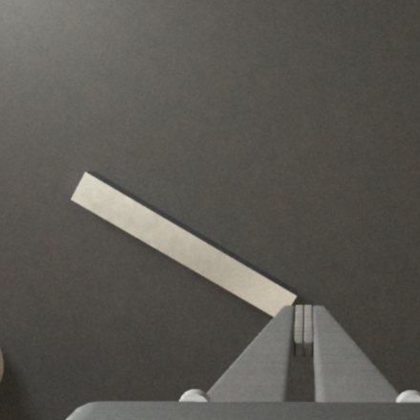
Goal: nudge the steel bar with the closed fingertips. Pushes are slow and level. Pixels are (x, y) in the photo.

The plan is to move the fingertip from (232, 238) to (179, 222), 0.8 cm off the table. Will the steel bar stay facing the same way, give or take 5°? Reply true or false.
true
